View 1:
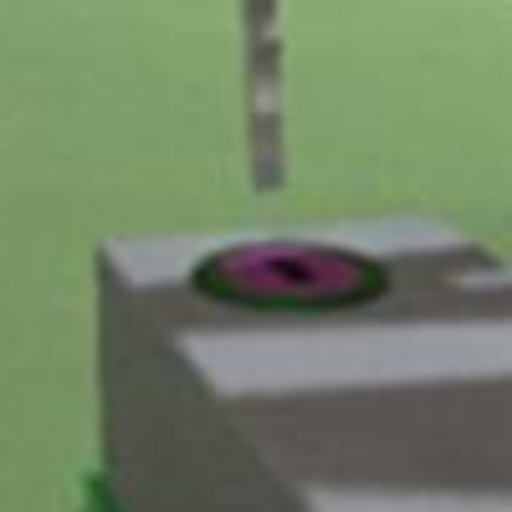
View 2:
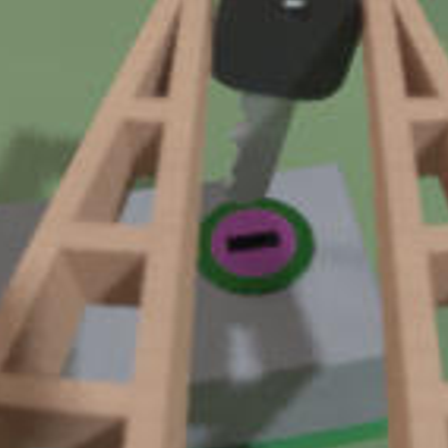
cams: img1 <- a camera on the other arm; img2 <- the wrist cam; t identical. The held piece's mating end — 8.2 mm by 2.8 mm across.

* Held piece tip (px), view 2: (238, 196)
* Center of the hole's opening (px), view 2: (253, 241)
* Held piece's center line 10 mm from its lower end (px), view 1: (263, 89)
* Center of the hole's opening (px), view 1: (290, 269)
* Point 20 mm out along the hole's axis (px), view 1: (296, 77)

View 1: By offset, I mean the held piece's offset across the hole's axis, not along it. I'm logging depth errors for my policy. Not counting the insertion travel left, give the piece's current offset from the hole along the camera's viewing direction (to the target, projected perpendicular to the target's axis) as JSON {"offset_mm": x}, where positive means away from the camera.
{"offset_mm": -2.5}

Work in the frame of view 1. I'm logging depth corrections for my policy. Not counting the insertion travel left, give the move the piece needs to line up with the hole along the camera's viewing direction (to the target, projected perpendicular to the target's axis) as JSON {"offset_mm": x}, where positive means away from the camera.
{"offset_mm": 2.5}
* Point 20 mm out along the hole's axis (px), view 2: (247, 166)

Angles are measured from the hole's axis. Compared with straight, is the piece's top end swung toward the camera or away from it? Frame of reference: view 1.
The top end is swung away from the camera.

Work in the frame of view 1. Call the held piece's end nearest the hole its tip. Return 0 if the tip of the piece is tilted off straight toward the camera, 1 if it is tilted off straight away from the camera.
0
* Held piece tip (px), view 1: (268, 190)
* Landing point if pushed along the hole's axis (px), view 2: (241, 228)

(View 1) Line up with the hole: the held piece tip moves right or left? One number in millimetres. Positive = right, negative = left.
2.4

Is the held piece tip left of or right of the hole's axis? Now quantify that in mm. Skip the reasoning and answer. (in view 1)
2.4 mm left
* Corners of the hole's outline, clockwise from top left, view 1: (259, 258), (291, 255), (321, 281), (288, 284)
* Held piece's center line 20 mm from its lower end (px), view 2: (263, 111)
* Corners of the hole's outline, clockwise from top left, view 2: (225, 237), (277, 229), (281, 246), (228, 253)

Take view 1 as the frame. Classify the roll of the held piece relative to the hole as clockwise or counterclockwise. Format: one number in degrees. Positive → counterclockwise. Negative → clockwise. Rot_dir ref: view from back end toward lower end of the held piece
-10.6
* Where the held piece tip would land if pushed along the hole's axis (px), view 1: (266, 277)

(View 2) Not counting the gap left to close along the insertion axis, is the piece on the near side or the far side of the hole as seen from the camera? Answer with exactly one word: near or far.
far

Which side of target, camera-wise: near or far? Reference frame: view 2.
Far.
